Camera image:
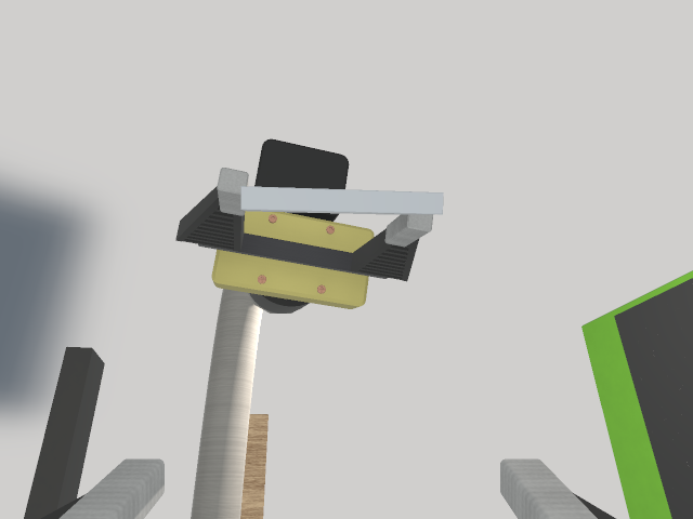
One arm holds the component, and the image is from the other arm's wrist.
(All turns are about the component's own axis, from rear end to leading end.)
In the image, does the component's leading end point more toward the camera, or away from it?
toward
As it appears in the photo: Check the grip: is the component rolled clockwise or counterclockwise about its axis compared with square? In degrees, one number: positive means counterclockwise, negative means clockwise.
10
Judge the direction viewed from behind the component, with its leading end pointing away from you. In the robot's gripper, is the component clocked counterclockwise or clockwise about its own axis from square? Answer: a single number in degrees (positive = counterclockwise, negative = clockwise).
-10
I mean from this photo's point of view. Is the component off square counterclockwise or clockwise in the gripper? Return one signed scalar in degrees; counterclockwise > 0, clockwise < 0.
10
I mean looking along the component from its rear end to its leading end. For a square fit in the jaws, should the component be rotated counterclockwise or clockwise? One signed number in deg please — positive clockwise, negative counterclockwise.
-10
